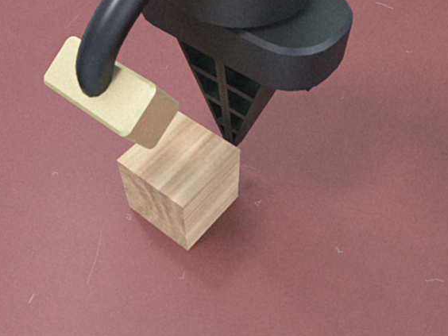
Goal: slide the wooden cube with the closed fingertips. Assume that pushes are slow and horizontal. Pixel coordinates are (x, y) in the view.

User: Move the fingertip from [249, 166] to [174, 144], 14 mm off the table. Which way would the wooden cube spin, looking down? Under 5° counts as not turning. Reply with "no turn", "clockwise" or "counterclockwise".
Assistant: counterclockwise
